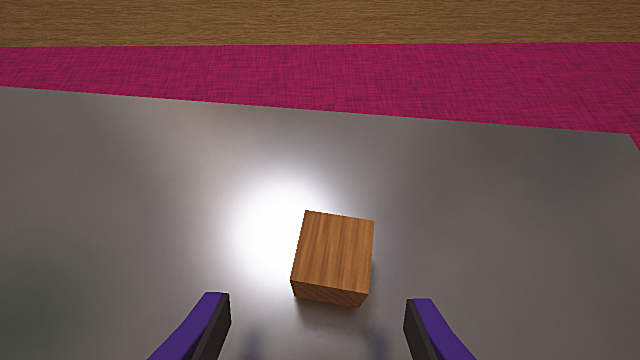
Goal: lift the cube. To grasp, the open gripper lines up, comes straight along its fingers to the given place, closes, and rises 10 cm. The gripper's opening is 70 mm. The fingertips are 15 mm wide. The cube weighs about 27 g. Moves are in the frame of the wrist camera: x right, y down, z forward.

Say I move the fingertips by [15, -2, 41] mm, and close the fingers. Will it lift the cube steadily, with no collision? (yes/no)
yes

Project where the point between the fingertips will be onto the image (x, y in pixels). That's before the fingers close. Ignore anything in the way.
[345, 272]

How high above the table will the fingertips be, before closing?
10 mm
